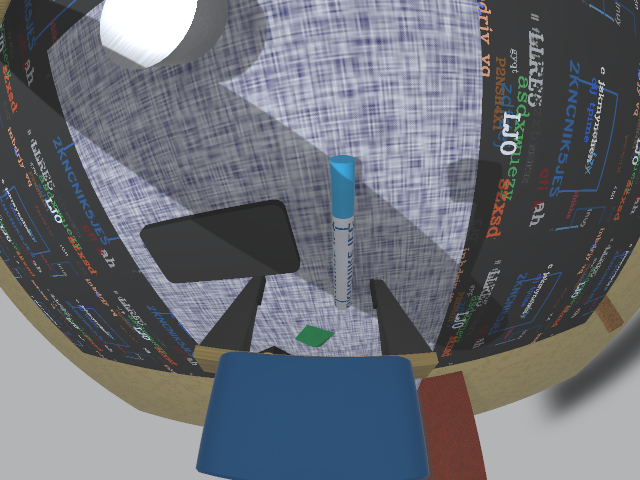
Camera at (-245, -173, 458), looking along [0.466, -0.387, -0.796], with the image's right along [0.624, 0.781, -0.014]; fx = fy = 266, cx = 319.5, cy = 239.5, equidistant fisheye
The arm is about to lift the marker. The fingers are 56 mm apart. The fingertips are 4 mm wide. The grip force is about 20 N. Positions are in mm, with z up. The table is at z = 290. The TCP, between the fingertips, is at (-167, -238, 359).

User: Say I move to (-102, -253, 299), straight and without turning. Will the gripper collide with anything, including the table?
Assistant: No.
